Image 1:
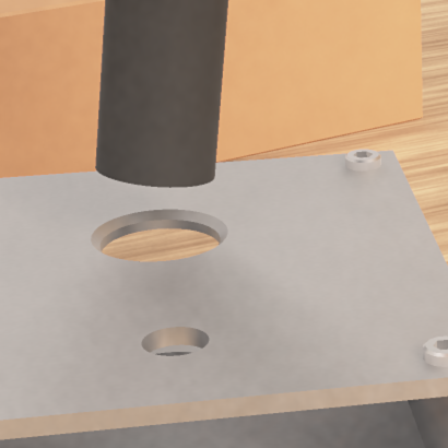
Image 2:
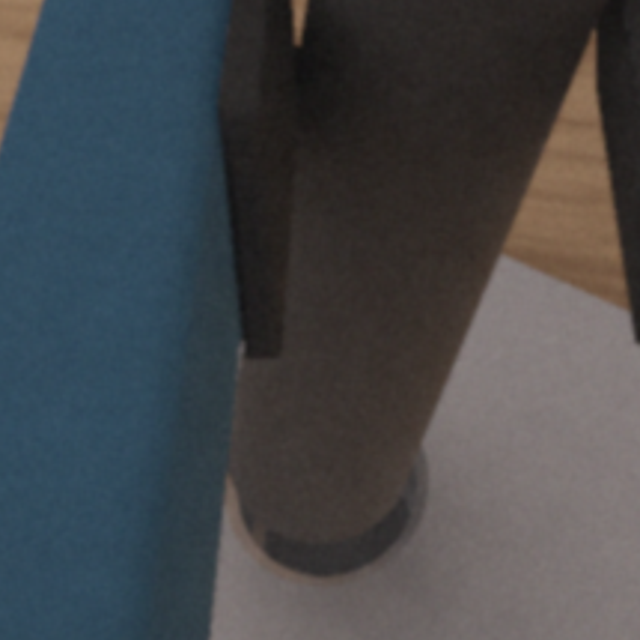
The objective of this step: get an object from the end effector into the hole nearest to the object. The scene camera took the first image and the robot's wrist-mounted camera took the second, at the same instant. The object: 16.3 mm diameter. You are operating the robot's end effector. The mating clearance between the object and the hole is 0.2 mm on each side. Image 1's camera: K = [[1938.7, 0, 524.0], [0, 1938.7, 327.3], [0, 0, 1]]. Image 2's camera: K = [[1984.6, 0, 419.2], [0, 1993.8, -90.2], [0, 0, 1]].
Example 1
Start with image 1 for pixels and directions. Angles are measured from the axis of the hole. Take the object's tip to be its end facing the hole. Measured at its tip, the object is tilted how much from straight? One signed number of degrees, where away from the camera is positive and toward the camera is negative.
-6°

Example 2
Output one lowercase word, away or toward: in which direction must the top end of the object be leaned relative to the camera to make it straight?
toward

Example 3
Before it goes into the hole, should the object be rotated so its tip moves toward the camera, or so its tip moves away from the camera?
It should be rotated so its tip moves away from the camera.

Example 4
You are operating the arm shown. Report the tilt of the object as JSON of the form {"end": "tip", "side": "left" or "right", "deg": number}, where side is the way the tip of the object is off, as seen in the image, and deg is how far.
{"end": "tip", "side": "left", "deg": 8}
